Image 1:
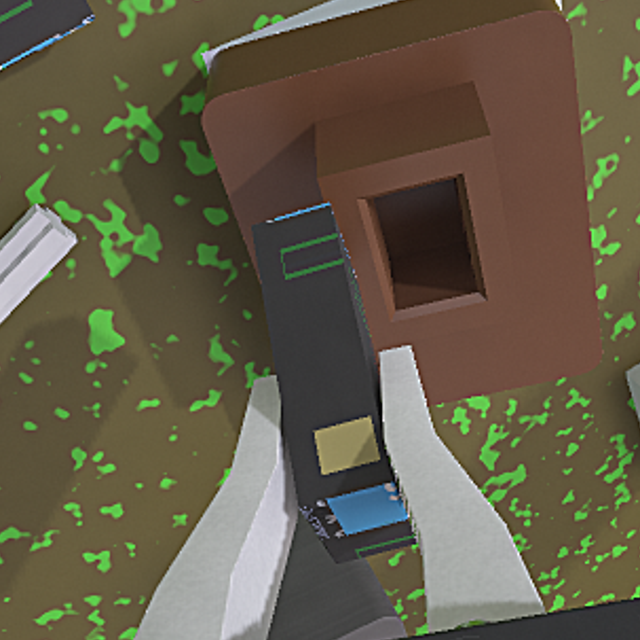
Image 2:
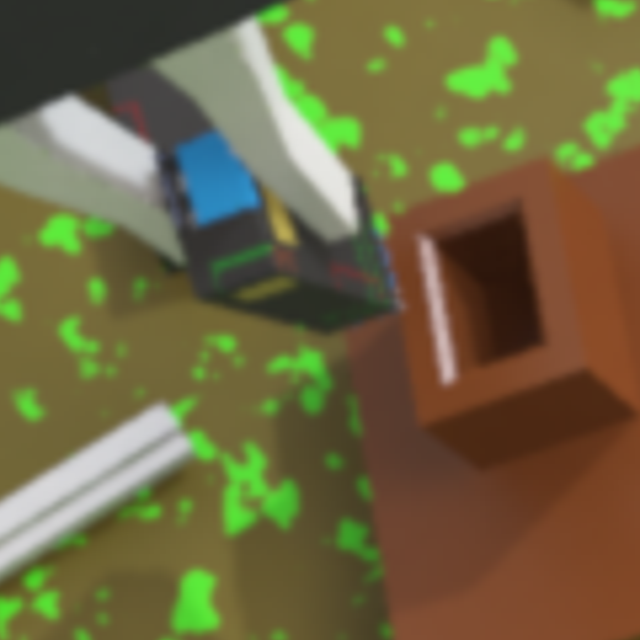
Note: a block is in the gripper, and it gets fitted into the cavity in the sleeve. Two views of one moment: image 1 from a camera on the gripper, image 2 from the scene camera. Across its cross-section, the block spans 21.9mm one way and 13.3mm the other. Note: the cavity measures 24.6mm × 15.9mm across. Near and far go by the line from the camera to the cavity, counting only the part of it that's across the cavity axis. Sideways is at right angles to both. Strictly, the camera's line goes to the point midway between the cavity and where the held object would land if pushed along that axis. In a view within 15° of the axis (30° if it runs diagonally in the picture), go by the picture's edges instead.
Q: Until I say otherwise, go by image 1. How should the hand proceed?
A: Swing the block's back end 6° left and 18° closer to the camera, pivoting on its tip. Move the block 21 mm right and 7 mm farther from the camera. Then slide it straight in.
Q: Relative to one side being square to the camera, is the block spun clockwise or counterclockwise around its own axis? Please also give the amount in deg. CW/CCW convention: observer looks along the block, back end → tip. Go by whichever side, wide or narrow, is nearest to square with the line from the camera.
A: Counterclockwise, 7°
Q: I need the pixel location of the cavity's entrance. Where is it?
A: [424, 251]
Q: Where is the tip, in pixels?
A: [306, 253]
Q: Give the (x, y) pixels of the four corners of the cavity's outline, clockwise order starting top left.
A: [366, 203], [456, 181], [479, 296], [396, 315]
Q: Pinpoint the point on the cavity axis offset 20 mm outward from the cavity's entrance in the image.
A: [436, 317]
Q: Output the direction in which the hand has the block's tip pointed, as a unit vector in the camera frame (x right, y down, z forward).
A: [-0.17, -0.84, 0.52]
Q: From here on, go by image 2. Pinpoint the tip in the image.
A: [345, 257]
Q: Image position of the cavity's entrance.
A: [483, 290]
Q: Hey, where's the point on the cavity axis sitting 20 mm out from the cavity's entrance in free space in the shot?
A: [424, 239]
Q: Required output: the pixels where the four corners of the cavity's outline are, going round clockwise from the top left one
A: [427, 239], [514, 206], [539, 342], [450, 374]
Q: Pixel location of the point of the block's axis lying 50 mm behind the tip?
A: [218, 214]
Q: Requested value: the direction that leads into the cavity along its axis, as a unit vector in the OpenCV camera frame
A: [0.33, 0.21, 0.92]
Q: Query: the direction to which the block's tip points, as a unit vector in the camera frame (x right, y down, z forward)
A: [0.19, -0.08, 0.98]
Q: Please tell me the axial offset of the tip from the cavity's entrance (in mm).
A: 7 mm
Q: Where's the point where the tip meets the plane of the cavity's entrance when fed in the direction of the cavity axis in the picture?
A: [368, 275]
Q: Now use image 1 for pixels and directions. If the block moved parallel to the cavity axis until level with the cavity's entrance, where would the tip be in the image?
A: [306, 231]
